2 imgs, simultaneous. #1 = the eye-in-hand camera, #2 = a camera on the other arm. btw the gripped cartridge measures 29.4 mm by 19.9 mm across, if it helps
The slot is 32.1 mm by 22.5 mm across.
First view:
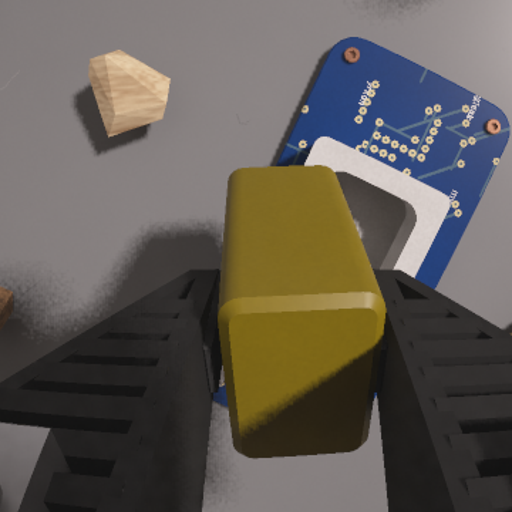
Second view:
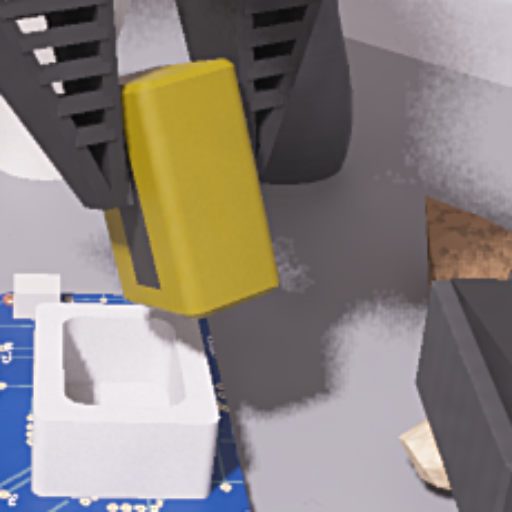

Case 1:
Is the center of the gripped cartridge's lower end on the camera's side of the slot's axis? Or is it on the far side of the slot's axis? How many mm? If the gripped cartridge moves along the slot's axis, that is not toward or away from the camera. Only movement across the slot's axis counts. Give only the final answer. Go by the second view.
2 mm to the far side
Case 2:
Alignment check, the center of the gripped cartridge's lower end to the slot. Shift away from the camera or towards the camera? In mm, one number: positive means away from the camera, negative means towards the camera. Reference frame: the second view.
-2
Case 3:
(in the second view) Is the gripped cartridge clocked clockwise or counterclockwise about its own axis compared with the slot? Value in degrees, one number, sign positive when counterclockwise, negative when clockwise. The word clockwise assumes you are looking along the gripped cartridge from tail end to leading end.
+25
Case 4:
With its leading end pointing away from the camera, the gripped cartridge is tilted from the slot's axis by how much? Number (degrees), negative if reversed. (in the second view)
-14
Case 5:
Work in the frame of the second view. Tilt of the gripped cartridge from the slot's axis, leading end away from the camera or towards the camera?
towards
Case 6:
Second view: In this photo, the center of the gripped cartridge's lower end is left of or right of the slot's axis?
right
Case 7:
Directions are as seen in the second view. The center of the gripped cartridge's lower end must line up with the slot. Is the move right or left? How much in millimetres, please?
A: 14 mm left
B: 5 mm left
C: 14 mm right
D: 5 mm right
A
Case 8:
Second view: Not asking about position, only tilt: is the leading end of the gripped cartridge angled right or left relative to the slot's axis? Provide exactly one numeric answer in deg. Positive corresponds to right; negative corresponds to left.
+18
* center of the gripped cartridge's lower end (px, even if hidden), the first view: (282, 234)
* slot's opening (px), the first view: (345, 252)
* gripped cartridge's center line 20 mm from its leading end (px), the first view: (290, 294)
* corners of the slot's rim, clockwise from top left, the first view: (330, 164), (423, 209), (359, 335), (270, 294)
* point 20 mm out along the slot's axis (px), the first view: (349, 271)
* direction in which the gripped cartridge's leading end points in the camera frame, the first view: [-0.08, -0.54, 0.83]
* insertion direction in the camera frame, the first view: [0.06, -0.21, 0.97]
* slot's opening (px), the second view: (121, 358)
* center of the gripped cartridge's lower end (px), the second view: (200, 296)
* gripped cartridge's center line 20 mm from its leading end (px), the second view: (177, 193)
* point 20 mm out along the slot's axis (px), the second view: (128, 266)
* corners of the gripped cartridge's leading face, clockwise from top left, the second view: (129, 302), (204, 275), (278, 289), (197, 320)
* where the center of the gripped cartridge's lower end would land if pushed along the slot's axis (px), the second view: (194, 360)
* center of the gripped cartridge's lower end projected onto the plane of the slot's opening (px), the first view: (288, 225)
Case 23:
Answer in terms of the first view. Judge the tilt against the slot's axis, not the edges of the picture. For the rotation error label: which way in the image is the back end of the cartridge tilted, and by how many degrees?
Right, 8°
